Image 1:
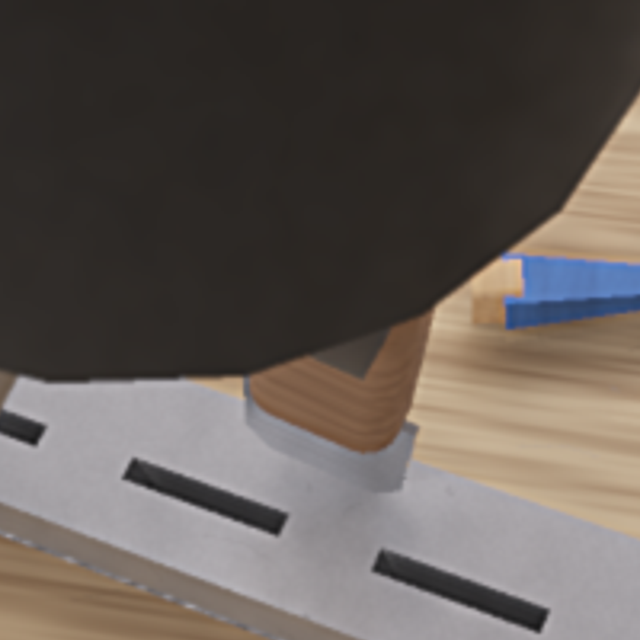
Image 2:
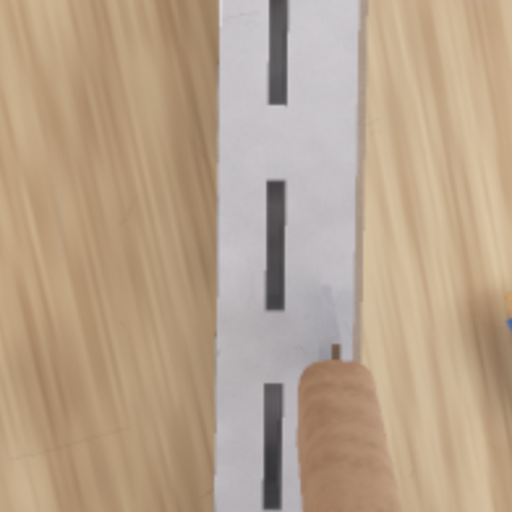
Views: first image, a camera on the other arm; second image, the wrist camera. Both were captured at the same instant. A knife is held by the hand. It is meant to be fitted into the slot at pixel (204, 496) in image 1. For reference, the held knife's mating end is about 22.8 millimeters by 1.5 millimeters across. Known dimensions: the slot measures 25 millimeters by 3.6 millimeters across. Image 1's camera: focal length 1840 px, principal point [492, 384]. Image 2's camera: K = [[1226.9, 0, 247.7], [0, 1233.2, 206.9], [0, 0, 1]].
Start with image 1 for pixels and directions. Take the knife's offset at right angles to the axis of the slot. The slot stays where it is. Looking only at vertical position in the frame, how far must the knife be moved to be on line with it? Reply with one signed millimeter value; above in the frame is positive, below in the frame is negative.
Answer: -2.6 mm
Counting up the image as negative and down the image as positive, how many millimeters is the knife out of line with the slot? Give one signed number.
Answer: -2.6 mm
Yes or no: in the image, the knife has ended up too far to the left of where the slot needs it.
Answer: No
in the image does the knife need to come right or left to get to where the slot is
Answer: left
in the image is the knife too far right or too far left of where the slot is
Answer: too far right
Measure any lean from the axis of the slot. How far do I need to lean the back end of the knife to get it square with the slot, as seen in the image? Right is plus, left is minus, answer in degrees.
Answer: -13°
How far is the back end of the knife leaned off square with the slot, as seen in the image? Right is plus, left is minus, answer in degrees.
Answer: 13°
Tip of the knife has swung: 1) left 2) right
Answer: 1
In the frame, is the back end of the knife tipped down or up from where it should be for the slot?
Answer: down
